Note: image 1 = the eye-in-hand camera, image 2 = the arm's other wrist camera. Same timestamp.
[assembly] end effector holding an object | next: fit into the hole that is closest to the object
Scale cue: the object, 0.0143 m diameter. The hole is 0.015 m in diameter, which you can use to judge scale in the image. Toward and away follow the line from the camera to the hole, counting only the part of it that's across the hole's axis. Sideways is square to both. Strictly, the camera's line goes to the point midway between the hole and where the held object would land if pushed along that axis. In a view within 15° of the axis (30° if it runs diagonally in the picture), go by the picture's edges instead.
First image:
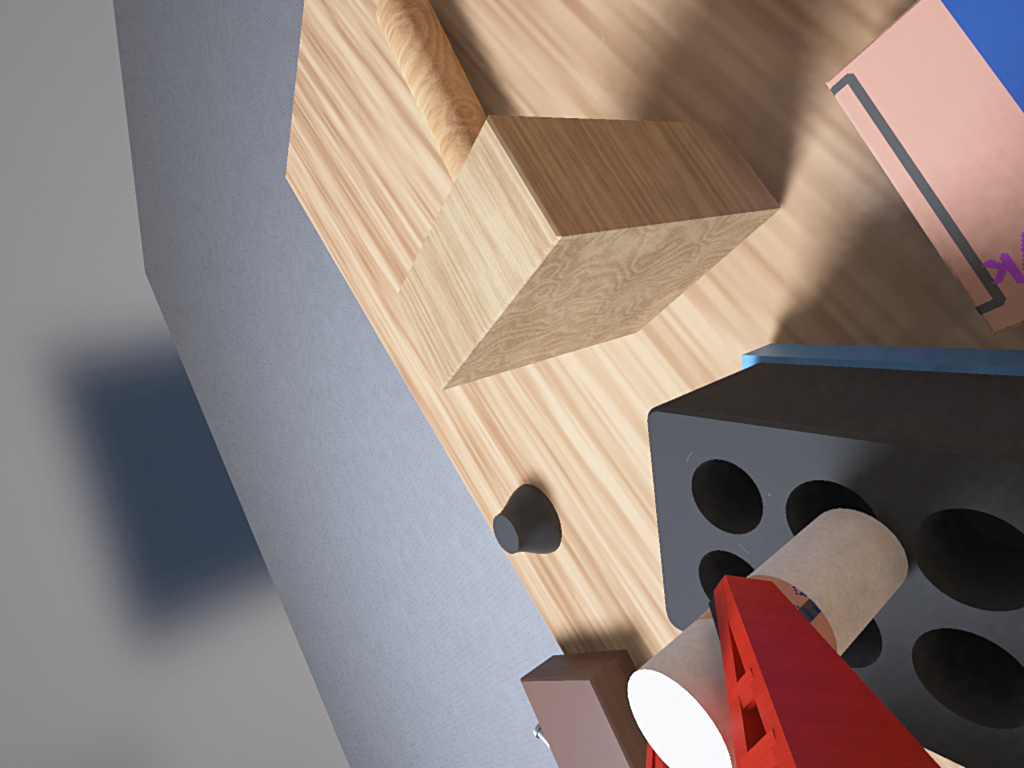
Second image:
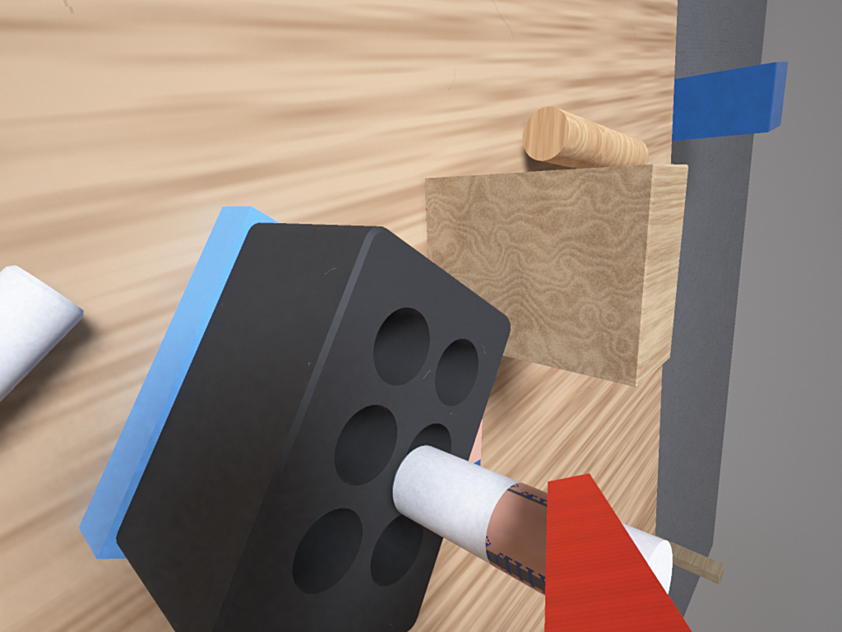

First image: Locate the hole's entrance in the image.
(830, 523)

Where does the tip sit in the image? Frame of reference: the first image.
(859, 548)

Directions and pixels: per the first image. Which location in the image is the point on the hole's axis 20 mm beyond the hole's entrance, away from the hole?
(768, 576)

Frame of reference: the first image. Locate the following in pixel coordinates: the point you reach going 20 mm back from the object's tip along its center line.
(794, 611)

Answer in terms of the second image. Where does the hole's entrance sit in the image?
(428, 458)

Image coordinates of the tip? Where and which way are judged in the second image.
(415, 478)

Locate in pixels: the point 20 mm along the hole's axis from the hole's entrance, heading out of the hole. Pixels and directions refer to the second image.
(509, 495)

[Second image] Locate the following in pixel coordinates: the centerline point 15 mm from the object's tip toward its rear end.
(473, 506)

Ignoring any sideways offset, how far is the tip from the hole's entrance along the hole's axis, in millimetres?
0.5 mm

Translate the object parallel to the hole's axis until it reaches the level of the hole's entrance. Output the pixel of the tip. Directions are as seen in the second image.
(413, 477)

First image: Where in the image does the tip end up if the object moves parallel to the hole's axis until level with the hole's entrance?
(860, 546)

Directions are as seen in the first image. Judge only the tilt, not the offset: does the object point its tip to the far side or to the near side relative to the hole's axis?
Near side

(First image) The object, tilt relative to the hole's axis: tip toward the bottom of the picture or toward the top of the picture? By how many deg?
0 deg

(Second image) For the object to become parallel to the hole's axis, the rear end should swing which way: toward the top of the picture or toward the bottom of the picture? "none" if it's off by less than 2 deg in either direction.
none
